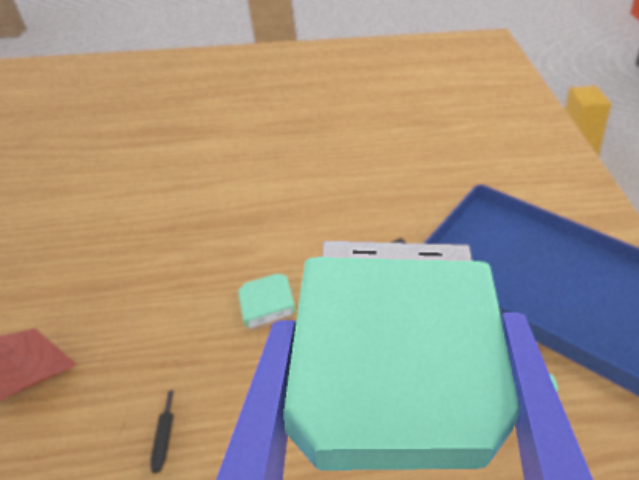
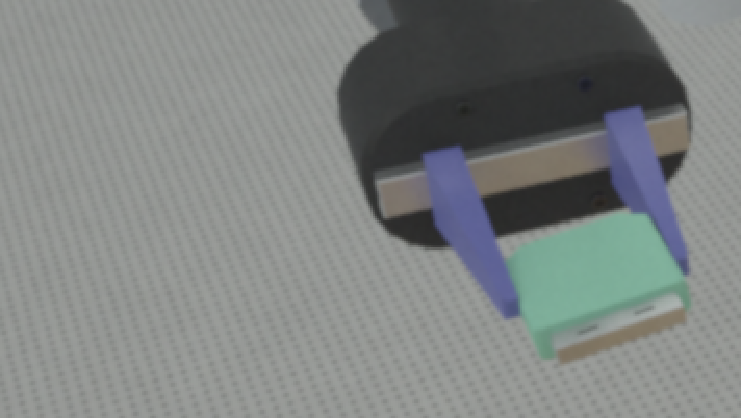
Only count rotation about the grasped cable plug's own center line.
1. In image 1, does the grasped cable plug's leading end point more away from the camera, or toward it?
Away
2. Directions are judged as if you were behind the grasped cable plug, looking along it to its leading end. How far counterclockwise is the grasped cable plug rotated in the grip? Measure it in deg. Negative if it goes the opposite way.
-6
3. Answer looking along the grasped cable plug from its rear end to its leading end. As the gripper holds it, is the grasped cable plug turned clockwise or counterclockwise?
Clockwise
